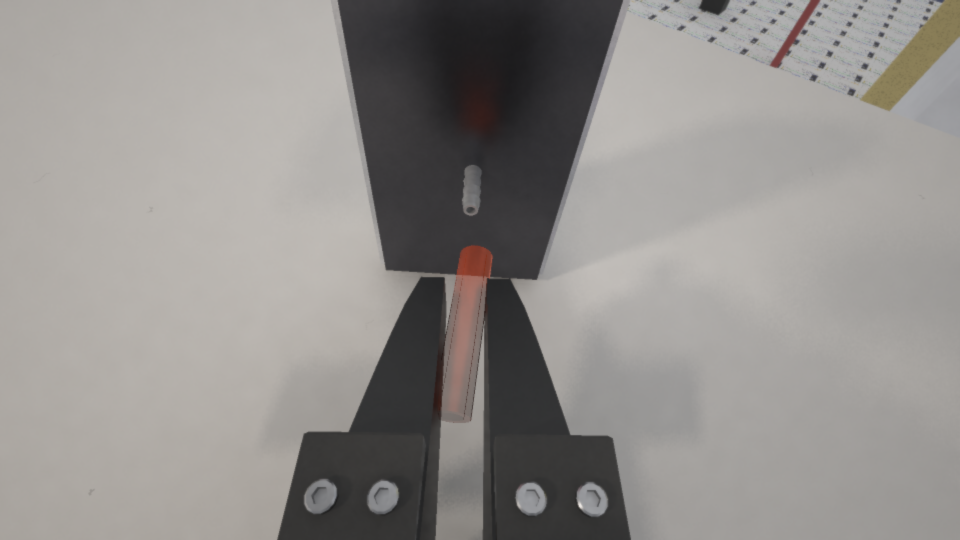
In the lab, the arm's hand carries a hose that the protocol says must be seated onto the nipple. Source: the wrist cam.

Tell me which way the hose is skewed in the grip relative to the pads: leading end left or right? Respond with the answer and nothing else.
Right
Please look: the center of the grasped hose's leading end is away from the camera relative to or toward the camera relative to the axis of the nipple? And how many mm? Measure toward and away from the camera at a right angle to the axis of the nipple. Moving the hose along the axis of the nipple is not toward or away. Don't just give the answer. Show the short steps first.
Leading end at [476, 254], nipple at [470, 210]
Gap along the axis ≈ 9.3 mm
Pushed straight on, it lands at [477, 226]
Its miss has a component of 16.2 px away from the camera
Scale that way ≈ 2.74 px/mm
Offset = 16.2 / 2.74 = 5.9 mm
Answer: Away, 5.9 mm
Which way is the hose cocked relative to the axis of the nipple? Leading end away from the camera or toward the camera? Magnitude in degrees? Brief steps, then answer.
Leading end at [476, 254]
30 mm back along its center line: [458, 370]
If it were straight, that would be at [471, 369]
The difference has a component of 2.4 px away from the camera
At about 2.0 px/mm, that's 2.4 / 2.0 = 1.2 mm
Its rear end leans asin(1.2 / 30) = 2° that way, so its leading end points toward the camera
Answer: Toward, 2 deg
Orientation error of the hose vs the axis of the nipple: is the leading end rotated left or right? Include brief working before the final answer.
Leading end at [476, 254]
30 mm back along its center line: [458, 370]
If it were straight, that would be at [471, 369]
The difference has a component of 13.2 px left
At about 4.87 px/mm, that's 13.2 / 4.87 = 2.7 mm
Its rear end leans asin(2.7 / 30) = 5° that way, so its leading end points right
Answer: Right
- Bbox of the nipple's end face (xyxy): [463, 205, 478, 215]
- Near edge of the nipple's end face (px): [470, 205]
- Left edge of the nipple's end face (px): [463, 209]
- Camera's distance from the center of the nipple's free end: 10.6 cm
